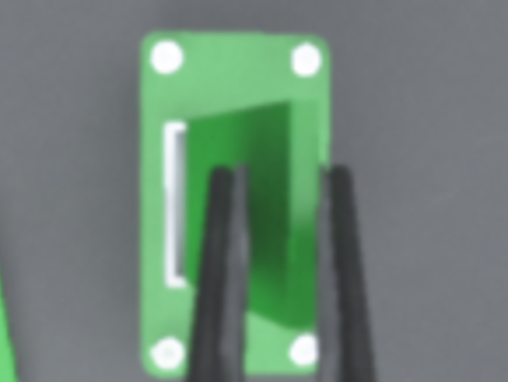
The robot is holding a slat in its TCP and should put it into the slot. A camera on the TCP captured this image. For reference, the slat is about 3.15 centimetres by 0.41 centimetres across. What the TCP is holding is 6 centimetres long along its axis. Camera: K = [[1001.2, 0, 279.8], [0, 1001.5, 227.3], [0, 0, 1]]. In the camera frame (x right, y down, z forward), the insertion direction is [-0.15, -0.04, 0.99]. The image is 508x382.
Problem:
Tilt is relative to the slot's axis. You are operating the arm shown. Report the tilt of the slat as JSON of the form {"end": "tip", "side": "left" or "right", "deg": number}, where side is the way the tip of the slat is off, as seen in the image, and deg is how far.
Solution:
{"end": "tip", "side": "left", "deg": 11}
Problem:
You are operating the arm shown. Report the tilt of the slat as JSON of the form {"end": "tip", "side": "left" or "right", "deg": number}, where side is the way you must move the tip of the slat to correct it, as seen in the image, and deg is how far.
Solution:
{"end": "tip", "side": "right", "deg": 11}
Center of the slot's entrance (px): (185, 204)
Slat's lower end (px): (194, 201)
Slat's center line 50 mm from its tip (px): (279, 212)
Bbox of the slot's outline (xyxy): [172, 129, 198, 278]
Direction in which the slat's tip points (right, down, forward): [-0.33, -0.05, 0.94]
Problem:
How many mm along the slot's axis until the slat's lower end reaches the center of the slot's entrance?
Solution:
Unclear from nearly end-on: about 18 to 41 mm. A side view would settle it.
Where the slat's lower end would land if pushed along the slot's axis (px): (186, 200)
